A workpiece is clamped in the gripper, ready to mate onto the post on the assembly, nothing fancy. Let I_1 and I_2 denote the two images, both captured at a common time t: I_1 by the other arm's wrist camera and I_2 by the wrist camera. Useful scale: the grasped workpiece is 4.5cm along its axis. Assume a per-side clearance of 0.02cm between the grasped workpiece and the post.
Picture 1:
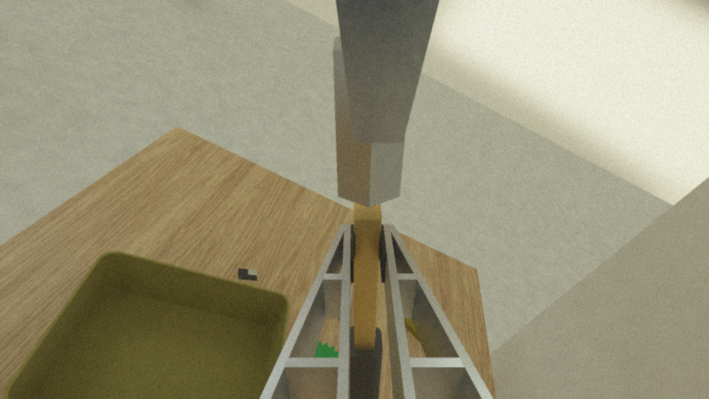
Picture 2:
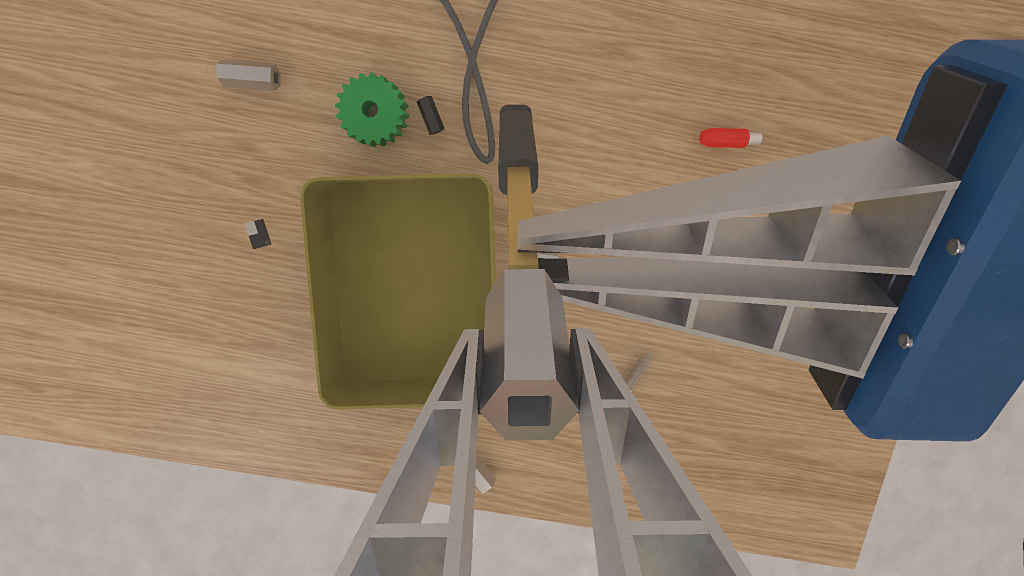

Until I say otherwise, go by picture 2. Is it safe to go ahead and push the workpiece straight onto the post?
Yes. It's lined up and straight, so slide it straight on.
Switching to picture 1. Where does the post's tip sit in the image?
[367, 210]
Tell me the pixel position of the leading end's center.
[368, 187]
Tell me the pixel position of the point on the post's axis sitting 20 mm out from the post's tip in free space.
[368, 161]
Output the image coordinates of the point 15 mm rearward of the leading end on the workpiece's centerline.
[369, 147]
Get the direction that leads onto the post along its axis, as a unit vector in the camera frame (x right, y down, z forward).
[0.00, 0.79, 0.61]
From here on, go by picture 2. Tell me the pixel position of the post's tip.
[523, 277]
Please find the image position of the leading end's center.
[524, 296]
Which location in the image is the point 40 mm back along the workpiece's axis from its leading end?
[528, 394]
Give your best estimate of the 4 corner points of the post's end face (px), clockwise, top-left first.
[507, 265], [538, 264], [537, 290], [508, 290]
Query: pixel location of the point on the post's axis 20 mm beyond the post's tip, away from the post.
[525, 316]
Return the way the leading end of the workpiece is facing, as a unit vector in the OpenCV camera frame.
[-0.01, -0.56, 0.83]
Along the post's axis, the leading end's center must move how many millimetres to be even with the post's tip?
10.2 mm
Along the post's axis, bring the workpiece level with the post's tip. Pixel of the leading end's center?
[523, 277]
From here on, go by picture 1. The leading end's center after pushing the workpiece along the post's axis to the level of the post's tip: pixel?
[367, 210]
